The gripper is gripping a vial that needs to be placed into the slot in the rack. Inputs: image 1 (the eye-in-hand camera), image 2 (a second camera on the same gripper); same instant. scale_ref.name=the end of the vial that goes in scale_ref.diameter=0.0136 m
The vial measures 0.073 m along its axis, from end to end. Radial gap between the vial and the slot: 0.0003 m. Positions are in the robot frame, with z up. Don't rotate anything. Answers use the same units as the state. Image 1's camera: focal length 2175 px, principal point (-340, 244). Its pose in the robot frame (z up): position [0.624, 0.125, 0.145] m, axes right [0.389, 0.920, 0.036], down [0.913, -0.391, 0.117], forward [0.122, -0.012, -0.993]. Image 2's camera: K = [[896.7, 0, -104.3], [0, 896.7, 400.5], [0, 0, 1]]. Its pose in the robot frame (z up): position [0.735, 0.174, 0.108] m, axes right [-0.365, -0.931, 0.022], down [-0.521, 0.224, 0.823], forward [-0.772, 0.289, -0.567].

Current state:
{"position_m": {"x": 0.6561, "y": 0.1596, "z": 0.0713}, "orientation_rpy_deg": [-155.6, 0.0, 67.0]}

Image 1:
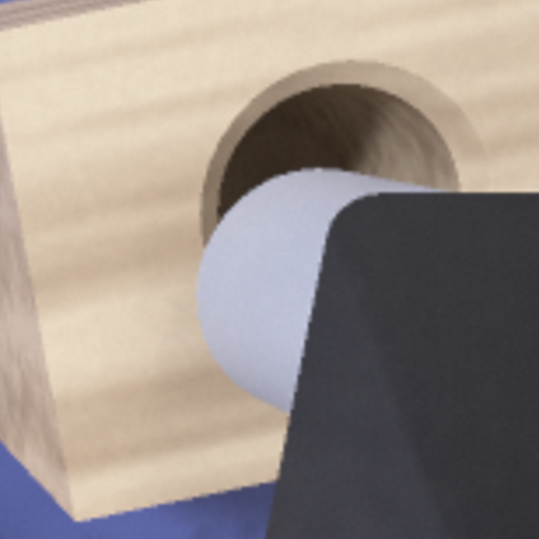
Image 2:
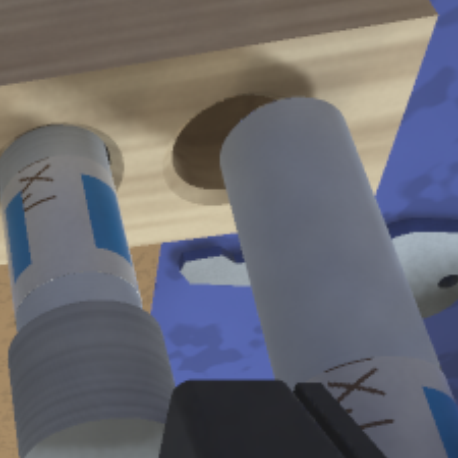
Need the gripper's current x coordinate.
0.6561
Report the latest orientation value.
[-155.6, 0.0, 67.0]
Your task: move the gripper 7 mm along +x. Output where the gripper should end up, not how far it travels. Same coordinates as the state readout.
{"x": 0.6631, "y": 0.1596, "z": 0.0713}
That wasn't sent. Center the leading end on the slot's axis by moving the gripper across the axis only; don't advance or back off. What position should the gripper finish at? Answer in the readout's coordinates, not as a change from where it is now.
{"x": 0.6535, "y": 0.1641, "z": 0.0713}
